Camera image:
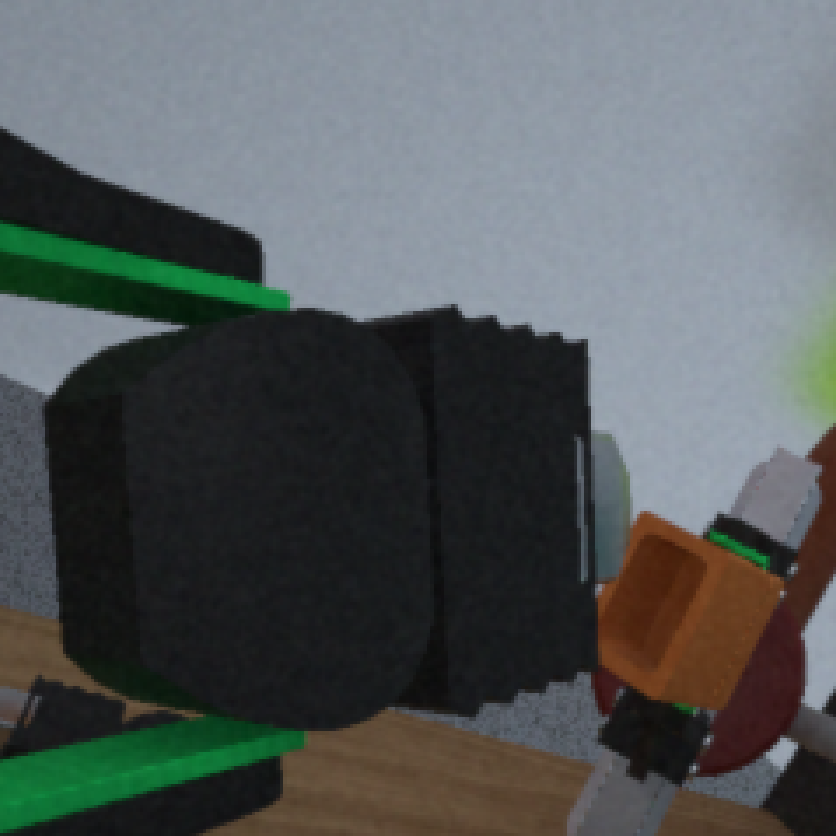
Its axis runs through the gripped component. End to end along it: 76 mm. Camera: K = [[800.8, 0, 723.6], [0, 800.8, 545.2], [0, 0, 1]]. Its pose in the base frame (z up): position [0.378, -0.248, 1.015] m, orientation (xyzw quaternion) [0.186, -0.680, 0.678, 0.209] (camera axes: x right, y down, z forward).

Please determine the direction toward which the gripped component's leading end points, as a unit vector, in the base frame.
[-0.38, -0.87, 0.31]

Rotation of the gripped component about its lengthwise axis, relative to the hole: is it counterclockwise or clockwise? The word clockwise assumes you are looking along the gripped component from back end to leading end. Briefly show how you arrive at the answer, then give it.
Across its leading end, its midline runs from (608, 472) to (611, 540)
Matched to the hole, that would run from (619, 474) to (600, 537)
So it's rolled about 22° counterclockwise
Final answer: counterclockwise

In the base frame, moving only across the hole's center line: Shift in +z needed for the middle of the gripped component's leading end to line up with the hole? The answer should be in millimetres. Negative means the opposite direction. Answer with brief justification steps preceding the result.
Move down in the image ≈ 12.9 mm, along [-0.16, 0.06, -0.99]
Move away from the camera ≈ 1.8 mm, along [0.80, -0.58, -0.16]
z: 12.9 × -0.99 + 1.8 × -0.16 = -13.1 mm
Final answer: -13.1

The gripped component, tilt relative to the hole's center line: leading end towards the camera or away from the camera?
away

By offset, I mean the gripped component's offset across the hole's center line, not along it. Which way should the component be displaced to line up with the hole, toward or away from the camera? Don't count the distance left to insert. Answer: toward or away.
away

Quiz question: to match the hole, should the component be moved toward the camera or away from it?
Away from it

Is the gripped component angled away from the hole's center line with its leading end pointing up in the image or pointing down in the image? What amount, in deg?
up, 17°

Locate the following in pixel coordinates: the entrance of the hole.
(649, 600)

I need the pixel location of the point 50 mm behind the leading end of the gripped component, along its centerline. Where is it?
(354, 518)

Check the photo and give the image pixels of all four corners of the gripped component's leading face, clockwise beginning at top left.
(588, 473), (629, 471), (631, 540), (591, 540)

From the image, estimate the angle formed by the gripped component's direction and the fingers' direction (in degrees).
2°

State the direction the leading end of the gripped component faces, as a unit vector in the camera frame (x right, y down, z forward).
[0.46, -0.07, 0.89]

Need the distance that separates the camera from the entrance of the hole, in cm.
15.6 cm

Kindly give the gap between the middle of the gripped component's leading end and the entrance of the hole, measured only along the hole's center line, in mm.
22.7 mm

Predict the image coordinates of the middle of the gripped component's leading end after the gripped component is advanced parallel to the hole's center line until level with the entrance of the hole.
(682, 542)

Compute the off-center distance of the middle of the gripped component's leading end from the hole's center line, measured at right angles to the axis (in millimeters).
13.0 mm
